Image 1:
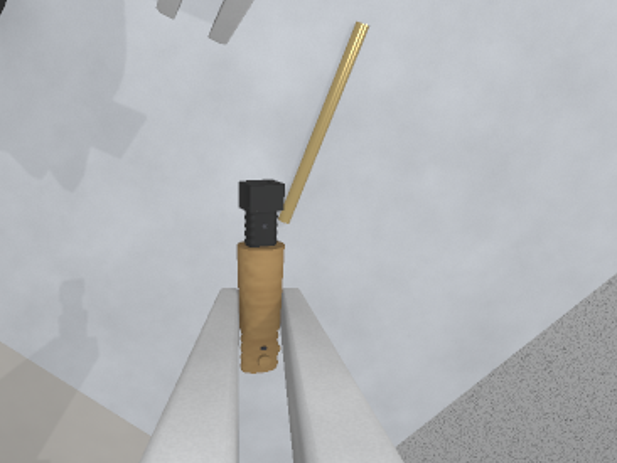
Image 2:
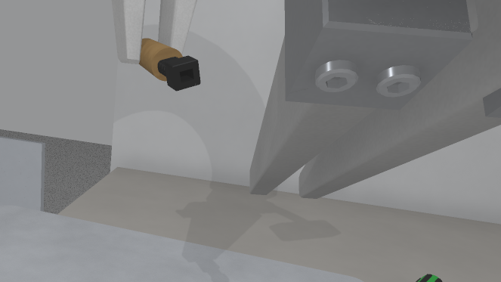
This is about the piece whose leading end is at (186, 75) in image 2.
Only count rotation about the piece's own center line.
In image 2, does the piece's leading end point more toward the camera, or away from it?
Toward

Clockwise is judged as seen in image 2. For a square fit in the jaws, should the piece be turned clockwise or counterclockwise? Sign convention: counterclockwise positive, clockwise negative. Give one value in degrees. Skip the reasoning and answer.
-20
